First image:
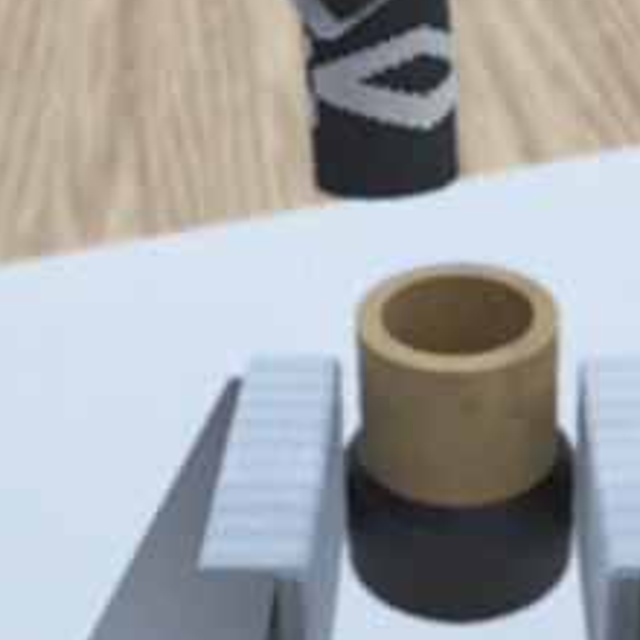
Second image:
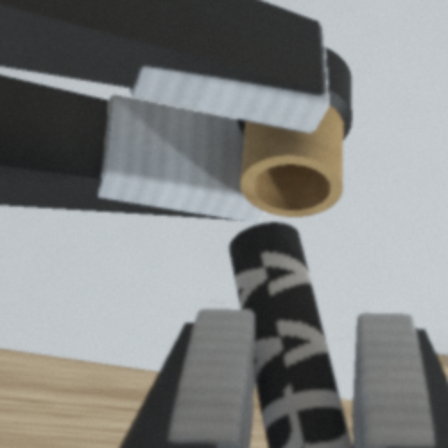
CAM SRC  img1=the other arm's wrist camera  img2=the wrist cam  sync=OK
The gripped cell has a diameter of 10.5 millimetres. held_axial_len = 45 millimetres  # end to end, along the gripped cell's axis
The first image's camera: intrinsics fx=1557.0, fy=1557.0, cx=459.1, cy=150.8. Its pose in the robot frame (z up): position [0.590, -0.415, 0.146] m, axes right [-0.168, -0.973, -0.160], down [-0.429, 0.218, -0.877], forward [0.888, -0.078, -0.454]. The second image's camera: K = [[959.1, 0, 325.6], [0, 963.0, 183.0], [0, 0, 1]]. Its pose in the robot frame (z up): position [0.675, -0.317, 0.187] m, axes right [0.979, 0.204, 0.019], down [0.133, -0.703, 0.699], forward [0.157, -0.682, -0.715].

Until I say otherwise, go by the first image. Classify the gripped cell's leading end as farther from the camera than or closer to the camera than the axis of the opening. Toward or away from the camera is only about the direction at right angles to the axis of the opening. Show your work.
The first image: tip at [387, 185], opening at [457, 313]
The second image: tip at [263, 240], opening at [292, 188]
Let g be the gap along the axis, d the offset away from the first image's camera, and s the offset to the right in the first image
s ≈ -5.1 mm
In the first image it looks 9.2 mm out along the axis: 0.85 g + 0.53 d + 0.01 s = 9.2
In the second image it looks -3.7 mm across the axis (right is positive): 0.96 d - 0.29 s = -3.7
Solving: g = 14.2 mm, d = -5.4 mm
Answer: Closer

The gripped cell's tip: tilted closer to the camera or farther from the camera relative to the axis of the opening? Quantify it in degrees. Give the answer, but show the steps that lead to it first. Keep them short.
If it were straight, the gripped cell would be seen about 63° from end-on
It's seen about 77° from end-on
Its tail end leans 77 - 63 = 14° farther from the camera, so its tip points closer to the camera
Answer: Closer, 14°

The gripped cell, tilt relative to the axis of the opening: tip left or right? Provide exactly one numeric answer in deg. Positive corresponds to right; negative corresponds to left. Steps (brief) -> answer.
Tip at [387, 185]
10 mm back along its center line: [377, 47]
If it were straight, that would be at [383, 56]
The difference has a component of 5.8 px left
At about 14.34 px/mm, that's 5.8 / 14.34 = 0.4 mm
Its tail end leans asin(0.4 / 10) = 2° that way, so its tip points right
Answer: 2

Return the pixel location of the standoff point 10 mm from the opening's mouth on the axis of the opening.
[456, 201]

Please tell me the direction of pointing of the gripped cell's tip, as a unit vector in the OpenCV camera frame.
[0.06, 0.98, 0.21]

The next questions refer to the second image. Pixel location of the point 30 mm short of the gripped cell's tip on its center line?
[308, 439]

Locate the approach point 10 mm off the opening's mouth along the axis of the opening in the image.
[289, 240]

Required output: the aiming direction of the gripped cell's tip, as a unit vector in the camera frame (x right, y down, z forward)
[-0.22, -0.80, 0.55]

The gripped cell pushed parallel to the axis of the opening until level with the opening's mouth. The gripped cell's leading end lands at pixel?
[268, 161]

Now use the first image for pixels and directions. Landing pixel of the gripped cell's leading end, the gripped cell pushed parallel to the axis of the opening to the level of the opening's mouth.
[392, 352]

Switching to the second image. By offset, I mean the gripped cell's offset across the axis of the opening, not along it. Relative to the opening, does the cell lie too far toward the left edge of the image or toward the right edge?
It lies too far toward the left edge.

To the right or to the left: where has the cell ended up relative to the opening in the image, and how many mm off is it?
To the left, 3.8 mm
